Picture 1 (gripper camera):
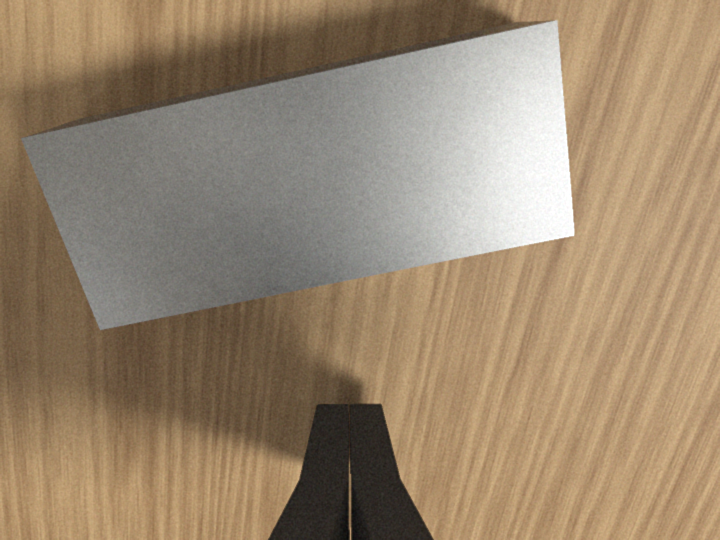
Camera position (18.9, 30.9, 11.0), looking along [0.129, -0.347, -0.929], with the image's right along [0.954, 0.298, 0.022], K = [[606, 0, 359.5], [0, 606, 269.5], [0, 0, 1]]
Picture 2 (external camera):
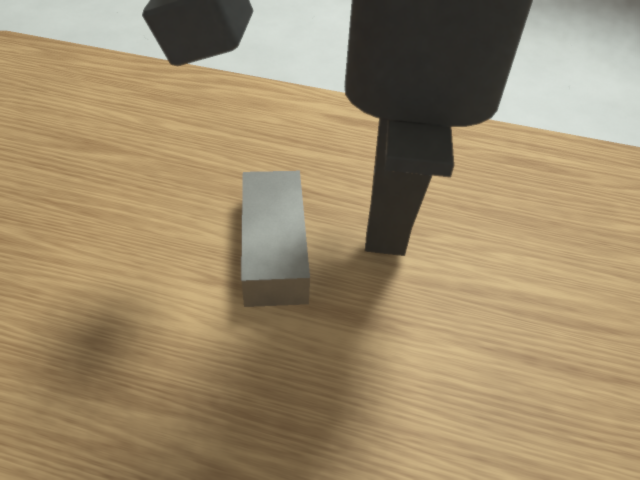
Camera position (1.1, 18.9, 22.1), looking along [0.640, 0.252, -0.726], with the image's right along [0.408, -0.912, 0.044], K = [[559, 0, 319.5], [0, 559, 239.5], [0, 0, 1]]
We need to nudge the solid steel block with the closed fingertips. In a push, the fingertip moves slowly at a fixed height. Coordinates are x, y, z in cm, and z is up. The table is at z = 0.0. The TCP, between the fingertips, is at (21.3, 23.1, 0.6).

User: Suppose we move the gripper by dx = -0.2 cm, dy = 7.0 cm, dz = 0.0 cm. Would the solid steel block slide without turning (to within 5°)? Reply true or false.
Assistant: false
